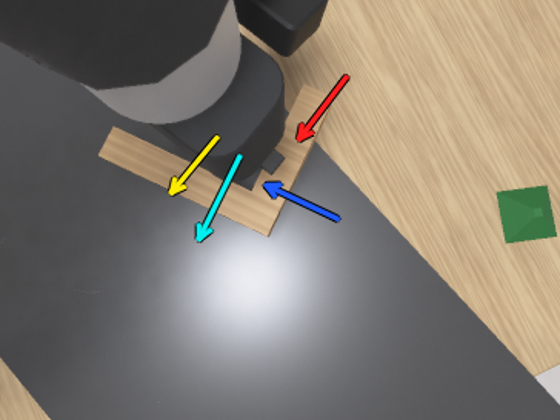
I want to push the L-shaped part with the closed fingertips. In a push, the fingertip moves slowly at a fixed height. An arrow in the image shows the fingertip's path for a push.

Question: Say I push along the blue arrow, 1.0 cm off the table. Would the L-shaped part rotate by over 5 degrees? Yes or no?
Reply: No

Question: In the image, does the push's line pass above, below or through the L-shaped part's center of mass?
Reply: Through it

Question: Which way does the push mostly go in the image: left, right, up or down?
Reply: left

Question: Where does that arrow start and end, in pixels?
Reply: From (337, 218) to (266, 185)
